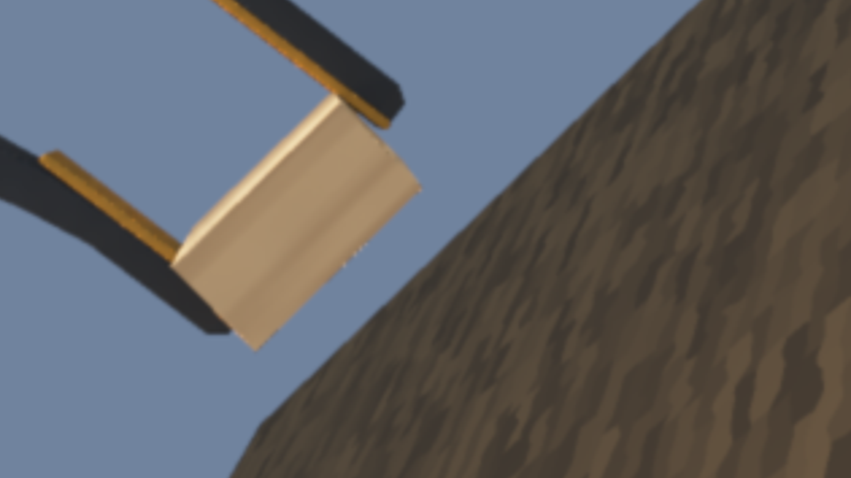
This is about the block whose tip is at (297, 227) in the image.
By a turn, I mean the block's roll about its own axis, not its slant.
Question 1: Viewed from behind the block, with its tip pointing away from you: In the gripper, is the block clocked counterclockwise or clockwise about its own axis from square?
counterclockwise
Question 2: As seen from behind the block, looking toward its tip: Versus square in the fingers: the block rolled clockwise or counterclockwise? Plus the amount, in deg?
8 deg counterclockwise
